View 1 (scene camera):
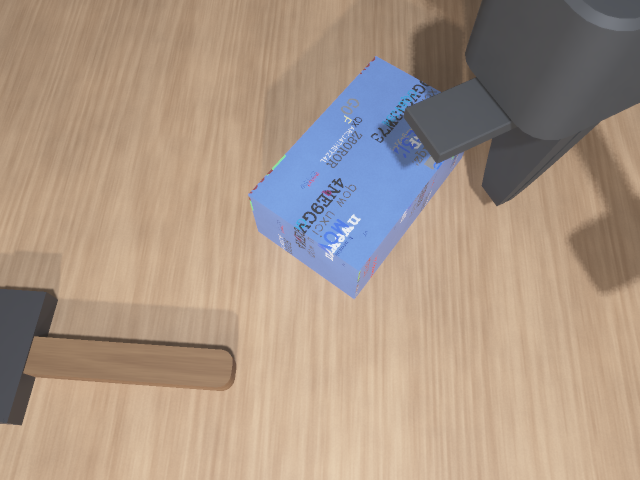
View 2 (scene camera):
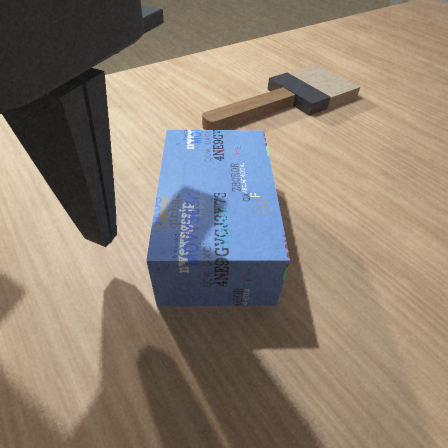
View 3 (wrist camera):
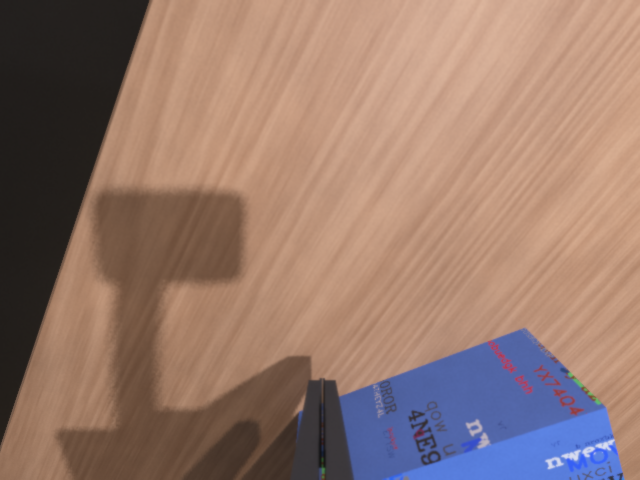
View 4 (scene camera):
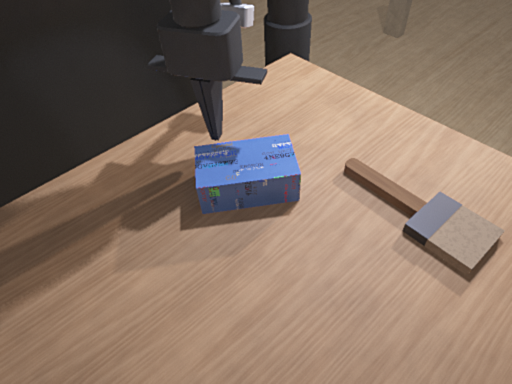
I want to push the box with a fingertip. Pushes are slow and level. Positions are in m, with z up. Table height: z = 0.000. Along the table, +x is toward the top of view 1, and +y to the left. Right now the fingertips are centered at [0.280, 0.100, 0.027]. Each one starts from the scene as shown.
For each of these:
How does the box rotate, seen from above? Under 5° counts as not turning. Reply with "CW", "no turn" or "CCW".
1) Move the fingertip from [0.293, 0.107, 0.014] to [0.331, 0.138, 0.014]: CCW
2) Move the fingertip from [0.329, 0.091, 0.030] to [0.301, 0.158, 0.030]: no turn
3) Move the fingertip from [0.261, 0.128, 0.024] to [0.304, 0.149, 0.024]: CCW
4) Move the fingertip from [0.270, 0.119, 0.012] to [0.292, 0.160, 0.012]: no turn
